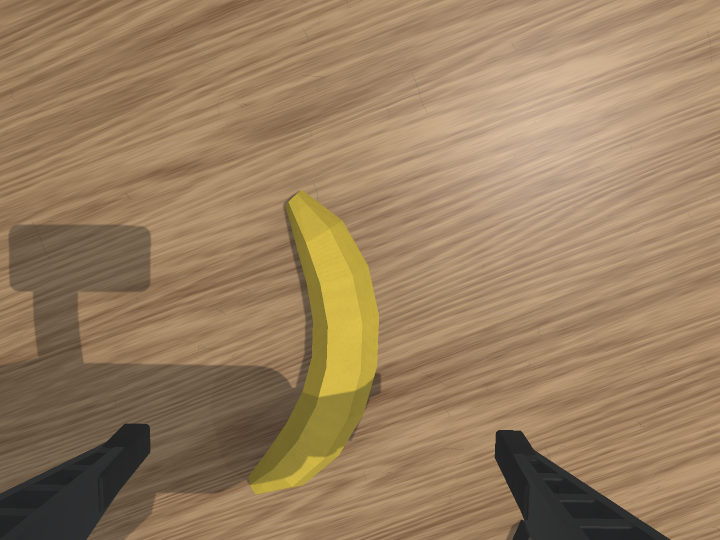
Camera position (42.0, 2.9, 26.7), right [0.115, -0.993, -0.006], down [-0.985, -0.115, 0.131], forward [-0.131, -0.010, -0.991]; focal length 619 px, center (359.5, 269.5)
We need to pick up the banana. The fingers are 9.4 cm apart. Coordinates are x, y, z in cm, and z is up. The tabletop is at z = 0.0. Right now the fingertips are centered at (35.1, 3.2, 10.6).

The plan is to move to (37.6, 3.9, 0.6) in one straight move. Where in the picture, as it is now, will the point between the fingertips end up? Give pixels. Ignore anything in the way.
(327, 289)

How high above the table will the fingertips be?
0.6 cm

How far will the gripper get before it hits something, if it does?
All the way

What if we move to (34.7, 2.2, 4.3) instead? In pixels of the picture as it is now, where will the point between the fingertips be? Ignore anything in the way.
(358, 385)

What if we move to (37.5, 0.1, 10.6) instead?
(448, 367)
